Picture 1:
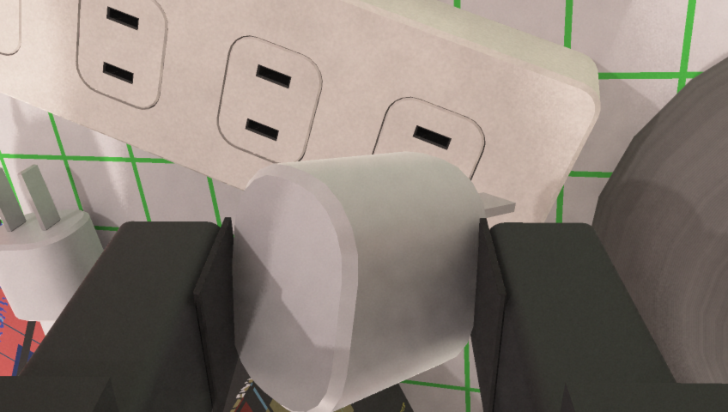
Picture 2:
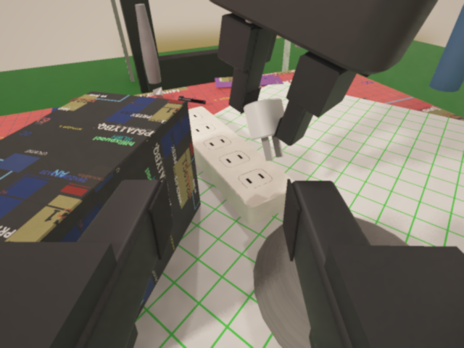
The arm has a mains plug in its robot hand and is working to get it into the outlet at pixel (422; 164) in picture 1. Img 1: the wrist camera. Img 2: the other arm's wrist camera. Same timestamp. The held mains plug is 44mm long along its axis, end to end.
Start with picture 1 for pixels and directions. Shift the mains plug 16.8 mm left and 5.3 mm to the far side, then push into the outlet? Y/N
No. Tilt the mains plug's back end 33° right and 7° to the far side, pivoting on its tip. Twist it 17° clockwise, as seen from its back end. Then make that move, and guide it straight in.
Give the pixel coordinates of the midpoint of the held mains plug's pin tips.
(493, 238)
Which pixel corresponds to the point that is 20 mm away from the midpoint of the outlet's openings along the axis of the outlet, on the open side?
(400, 208)
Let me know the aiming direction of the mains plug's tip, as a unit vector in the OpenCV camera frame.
[0.71, -0.12, 0.69]
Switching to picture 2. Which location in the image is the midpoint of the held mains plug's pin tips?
(274, 158)
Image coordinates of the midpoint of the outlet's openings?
(255, 178)
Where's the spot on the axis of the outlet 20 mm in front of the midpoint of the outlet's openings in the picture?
(255, 159)
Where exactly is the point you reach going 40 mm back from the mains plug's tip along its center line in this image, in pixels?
(263, 107)
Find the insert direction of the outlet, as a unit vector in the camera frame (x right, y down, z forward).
[0.03, 0.79, 0.61]
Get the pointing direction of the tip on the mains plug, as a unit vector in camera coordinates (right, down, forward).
[0.23, 0.97, 0.10]
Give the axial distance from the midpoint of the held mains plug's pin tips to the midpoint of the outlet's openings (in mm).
27.8 mm
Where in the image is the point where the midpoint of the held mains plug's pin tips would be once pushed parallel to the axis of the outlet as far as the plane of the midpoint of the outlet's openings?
(272, 186)
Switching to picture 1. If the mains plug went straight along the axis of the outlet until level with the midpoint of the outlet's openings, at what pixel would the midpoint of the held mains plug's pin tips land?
(508, 168)
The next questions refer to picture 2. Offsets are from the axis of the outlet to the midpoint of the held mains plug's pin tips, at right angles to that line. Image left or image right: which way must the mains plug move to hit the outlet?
Image left
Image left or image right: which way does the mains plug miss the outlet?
Image right
